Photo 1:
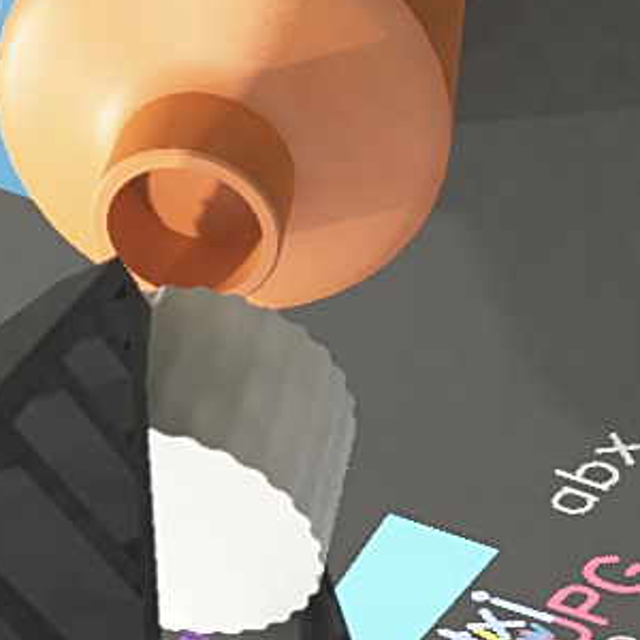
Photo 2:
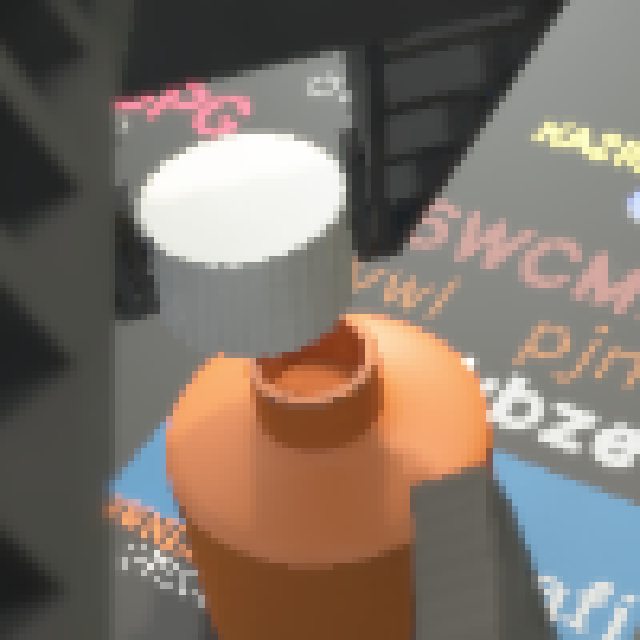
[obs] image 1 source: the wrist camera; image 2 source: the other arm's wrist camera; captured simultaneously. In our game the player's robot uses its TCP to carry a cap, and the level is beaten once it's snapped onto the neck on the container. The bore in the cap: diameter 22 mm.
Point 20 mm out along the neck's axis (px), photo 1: [140, 370]
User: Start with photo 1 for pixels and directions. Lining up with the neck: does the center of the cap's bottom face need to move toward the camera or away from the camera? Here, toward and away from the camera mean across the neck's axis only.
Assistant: Toward
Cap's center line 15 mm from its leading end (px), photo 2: [243, 207]
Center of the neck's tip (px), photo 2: [311, 354]
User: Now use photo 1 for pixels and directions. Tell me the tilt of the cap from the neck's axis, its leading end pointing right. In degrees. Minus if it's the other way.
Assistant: 3.1
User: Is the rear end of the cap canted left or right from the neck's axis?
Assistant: Left
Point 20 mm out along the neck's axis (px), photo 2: [293, 258]
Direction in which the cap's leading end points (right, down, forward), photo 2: [0.12, 0.73, 0.67]
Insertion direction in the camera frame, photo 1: [0.20, -0.75, 0.63]
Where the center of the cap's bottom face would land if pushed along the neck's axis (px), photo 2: [277, 382]
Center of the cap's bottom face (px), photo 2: [257, 290]
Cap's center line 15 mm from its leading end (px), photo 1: [166, 523]
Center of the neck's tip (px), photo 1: [184, 235]
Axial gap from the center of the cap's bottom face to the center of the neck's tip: 19.3 mm
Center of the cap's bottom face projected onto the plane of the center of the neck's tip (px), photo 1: [243, 268]
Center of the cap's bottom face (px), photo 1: [209, 400]
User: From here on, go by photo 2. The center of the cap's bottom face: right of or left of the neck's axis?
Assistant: Left
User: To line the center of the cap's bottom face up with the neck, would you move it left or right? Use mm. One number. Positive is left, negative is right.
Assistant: -5.9
